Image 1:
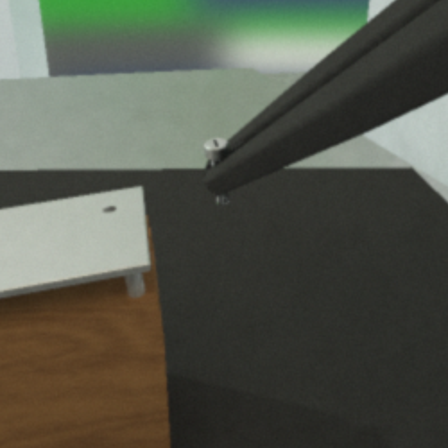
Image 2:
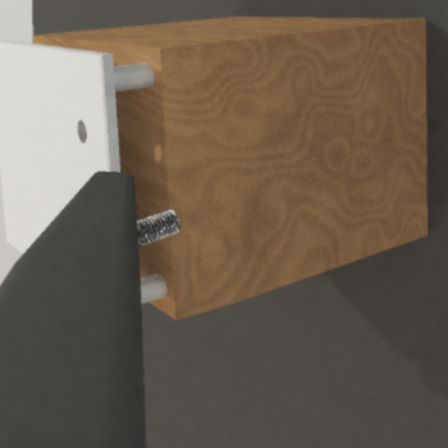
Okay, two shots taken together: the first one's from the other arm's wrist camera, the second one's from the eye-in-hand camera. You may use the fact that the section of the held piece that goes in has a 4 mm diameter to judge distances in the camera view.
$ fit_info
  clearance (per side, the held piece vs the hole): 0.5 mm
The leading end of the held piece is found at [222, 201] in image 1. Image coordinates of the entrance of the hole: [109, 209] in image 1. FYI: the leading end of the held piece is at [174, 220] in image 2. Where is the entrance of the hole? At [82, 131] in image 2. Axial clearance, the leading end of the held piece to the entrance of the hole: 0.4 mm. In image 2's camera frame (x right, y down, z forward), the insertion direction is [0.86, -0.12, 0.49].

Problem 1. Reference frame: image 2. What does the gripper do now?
Tilt the held piece's tail end 7° up in the image and 4° closer to the camera, pivoting on its tip. Shift the held piece 1.88 cm up in the image and 3.46 cm farther from the camera. Then guide it straight in.
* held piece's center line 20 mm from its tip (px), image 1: [216, 148]
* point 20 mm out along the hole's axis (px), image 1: [98, 155]
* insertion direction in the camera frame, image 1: [0.11, 0.91, 0.40]
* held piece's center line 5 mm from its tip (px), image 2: [147, 230]
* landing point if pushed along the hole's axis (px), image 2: [176, 220]
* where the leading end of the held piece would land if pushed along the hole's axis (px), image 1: [223, 202]
